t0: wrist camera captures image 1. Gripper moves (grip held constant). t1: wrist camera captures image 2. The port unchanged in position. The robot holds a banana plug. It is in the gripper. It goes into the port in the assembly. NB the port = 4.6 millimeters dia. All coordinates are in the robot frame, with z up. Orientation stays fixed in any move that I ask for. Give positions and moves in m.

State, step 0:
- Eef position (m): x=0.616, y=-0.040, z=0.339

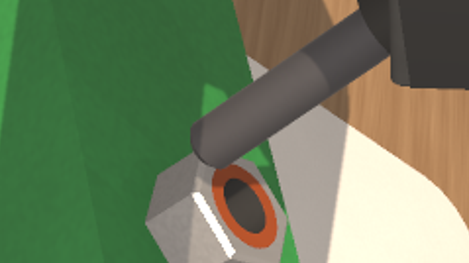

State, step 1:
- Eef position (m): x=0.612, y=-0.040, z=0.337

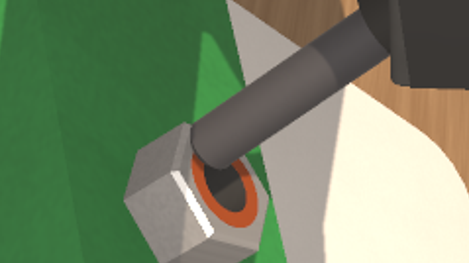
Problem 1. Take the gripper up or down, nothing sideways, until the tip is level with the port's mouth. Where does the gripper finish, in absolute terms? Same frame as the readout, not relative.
x=0.612, y=-0.040, z=0.336
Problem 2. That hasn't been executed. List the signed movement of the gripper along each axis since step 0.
x=-0.004, y=0.000, z=-0.002
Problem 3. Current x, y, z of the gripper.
x=0.612, y=-0.040, z=0.337
